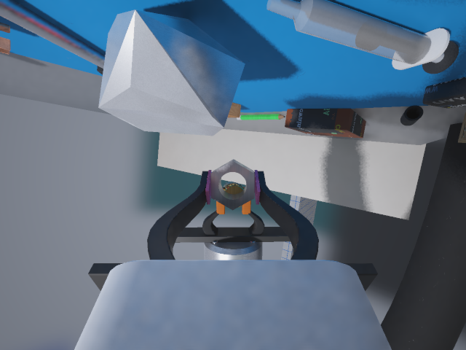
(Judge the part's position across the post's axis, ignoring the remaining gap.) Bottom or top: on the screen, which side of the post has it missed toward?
top

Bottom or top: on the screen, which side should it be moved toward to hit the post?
bottom

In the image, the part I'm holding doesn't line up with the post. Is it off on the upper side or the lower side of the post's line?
upper

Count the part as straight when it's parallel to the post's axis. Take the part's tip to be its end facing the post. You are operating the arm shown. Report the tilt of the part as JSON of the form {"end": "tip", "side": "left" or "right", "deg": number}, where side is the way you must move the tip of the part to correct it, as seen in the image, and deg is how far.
{"end": "tip", "side": "left", "deg": 5}

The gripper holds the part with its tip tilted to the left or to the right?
The tip is tilted to the right.

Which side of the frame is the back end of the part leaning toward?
Left

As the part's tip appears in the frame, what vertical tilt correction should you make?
Tip tilted down

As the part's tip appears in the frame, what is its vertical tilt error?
Tip tilted up

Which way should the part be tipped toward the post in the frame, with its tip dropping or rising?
dropping
